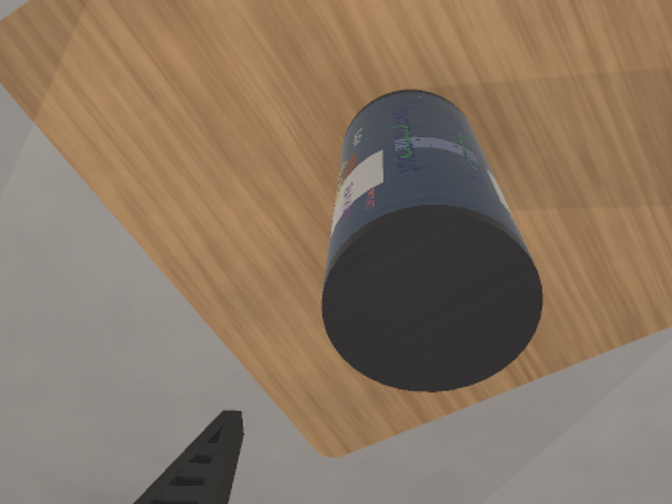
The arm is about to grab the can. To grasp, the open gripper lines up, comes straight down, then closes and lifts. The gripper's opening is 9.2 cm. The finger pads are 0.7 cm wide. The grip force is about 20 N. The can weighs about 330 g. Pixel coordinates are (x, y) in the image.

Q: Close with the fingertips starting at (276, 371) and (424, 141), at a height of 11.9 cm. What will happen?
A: It slips out as the fingers close.
